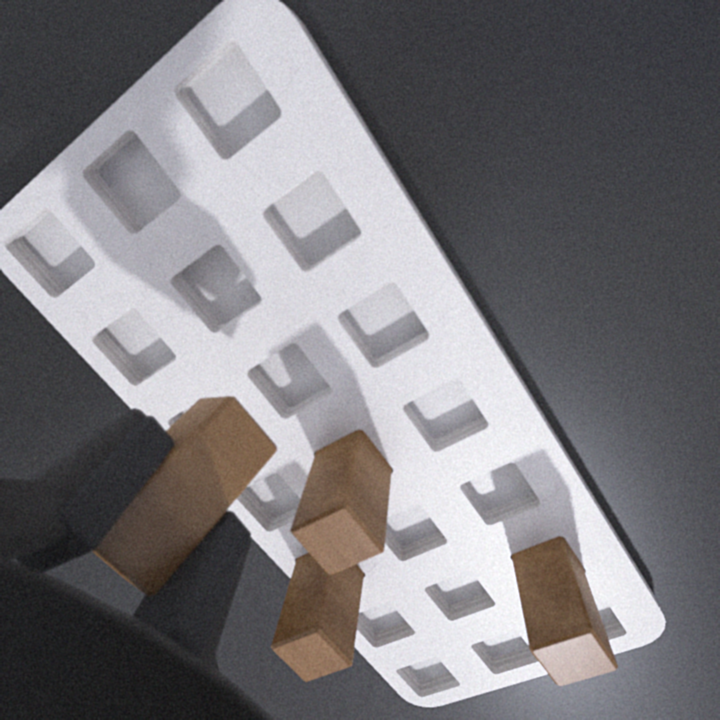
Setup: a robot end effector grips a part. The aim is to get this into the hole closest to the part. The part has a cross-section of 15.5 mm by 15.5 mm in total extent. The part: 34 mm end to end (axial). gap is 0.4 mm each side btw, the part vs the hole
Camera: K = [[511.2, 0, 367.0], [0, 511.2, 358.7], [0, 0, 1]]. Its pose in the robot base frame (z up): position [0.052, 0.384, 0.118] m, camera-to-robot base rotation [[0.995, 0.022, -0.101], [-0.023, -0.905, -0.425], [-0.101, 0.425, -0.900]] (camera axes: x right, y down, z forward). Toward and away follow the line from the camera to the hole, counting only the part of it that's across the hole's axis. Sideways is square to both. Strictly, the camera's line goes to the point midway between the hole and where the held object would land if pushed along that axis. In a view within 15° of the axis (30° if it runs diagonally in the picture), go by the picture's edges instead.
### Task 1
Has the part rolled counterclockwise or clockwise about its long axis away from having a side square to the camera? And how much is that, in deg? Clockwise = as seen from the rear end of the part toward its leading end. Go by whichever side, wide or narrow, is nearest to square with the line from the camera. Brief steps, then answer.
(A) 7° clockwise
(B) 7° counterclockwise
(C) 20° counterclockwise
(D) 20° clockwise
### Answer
Across its leading end, its midline runs from (218, 397) to (260, 445)
Square to the camera, that would run from (214, 399) to (264, 444)
So it's rolled about 20° clockwise
Answer: D
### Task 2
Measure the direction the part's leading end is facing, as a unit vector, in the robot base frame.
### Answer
[0.46, 0.34, -0.82]
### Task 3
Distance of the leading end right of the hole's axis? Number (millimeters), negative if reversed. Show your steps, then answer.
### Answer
Leading end at (239, 421), hole at (289, 382)
Gap along the axis ≈ 22.0 mm
Pushed straight in, it lands at (268, 374)
Its miss has a component of 22.0 px left
Scale that way ≈ 4.06 px/mm
Offset = 22.0 / 4.06 = 5.4 mm
Answer: -5.4
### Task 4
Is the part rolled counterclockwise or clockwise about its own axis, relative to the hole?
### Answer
Clockwise
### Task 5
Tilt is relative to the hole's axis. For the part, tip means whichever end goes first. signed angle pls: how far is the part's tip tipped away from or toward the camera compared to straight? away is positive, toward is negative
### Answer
-33°
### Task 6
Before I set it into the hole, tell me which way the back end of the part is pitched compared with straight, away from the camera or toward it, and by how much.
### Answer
Away from the camera by 33°
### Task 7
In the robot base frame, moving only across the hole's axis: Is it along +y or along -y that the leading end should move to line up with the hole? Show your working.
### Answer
Move right ≈ 5.4 mm, along [0.86, -0.51, 0.00]
Move farther from the camera ≈ -0.7 mm, along [-0.51, -0.86, 0.00]
y: 5.4 × -0.51 + -0.7 × -0.86 = -2.2 mm
Answer: -y
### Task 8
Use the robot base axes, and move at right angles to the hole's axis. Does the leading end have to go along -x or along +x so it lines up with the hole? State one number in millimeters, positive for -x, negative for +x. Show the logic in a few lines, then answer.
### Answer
Move right ≈ 5.4 mm, along [0.86, -0.51, 0.00]
Move farther from the camera ≈ -0.7 mm, along [-0.51, -0.86, 0.00]
x: 5.4 × 0.86 + -0.7 × -0.51 = 5.0 mm
Answer: -5.0
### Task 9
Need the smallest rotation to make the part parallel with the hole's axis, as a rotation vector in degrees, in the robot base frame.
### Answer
[-21, 28, 0]
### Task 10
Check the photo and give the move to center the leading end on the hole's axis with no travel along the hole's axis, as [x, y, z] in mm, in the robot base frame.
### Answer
[5.0, -2.2, 0.0]
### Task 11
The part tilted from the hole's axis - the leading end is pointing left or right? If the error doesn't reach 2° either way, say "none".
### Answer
Right
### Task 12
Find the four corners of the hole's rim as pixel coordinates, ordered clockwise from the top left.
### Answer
(244, 372), (295, 341), (334, 392), (283, 420)
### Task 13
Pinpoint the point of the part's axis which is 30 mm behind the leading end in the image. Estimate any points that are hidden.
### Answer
(126, 541)
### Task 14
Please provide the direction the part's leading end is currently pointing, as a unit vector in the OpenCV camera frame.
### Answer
[0.53, -0.64, 0.55]
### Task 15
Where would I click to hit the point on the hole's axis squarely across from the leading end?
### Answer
(264, 431)
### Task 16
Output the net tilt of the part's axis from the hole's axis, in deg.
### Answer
35°
